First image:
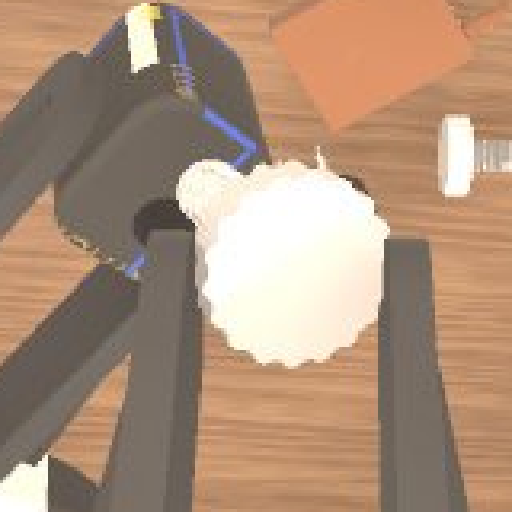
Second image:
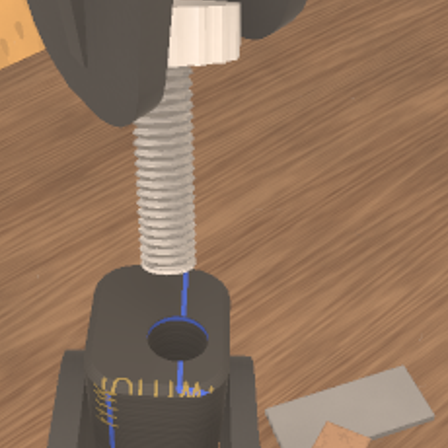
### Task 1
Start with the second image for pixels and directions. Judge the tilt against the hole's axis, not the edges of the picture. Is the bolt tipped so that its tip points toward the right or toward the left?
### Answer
Its tip points toward the right.
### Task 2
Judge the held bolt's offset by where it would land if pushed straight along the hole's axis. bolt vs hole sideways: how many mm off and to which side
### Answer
2.0 mm, left
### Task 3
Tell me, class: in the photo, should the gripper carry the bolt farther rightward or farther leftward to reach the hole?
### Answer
It should carry it farther rightward.
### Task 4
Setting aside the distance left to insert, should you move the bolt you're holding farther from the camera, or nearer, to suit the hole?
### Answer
Nearer
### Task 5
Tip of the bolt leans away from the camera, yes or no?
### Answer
No
